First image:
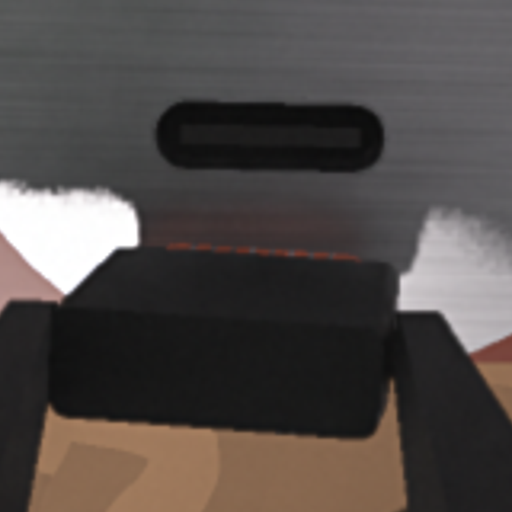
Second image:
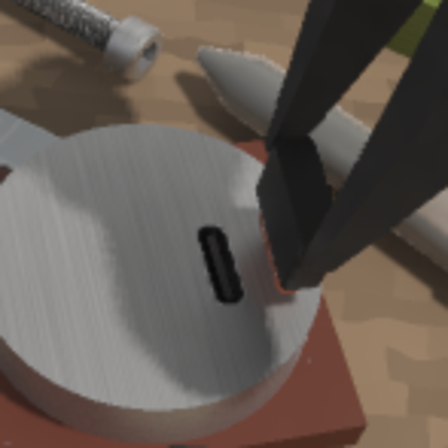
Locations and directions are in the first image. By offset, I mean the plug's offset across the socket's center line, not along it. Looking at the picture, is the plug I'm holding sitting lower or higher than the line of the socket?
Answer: lower
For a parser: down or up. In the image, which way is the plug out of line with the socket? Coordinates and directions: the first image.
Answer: down
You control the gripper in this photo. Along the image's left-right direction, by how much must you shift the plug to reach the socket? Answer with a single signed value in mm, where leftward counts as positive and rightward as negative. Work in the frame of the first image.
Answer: -1 mm
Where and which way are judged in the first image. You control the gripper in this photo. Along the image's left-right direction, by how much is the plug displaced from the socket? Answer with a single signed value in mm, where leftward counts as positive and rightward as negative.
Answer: +1 mm
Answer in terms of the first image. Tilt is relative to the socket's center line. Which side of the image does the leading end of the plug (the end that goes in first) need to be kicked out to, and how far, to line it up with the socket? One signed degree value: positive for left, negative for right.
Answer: 8.6°
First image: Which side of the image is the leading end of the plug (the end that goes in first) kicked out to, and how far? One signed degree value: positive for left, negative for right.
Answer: -8.6°
